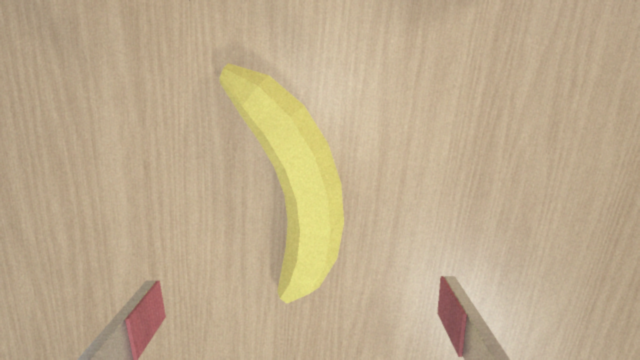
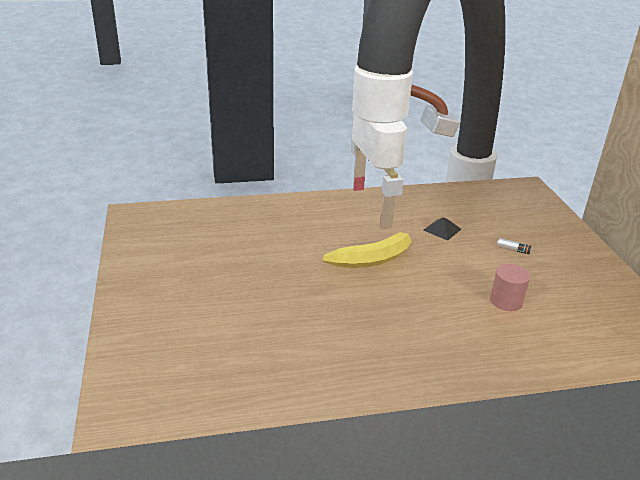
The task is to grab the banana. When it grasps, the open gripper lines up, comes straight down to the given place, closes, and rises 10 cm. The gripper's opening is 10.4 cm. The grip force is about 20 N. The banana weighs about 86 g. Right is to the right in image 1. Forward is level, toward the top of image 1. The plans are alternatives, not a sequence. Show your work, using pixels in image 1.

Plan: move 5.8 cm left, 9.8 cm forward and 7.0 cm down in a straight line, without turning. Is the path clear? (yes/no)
Path of the gripper's tip: (300, 296) to (186, 38)
Height above the table: 9.4 cm to 2.5 cm
Nothing is in the way.
Answer: yes

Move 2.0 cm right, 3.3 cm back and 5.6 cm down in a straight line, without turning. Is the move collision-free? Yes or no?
Path of the gripper's tip: (300, 296) to (344, 287)
Height above the table: 9.4 cm to 3.8 cm
Nothing is in the way.
Answer: Yes
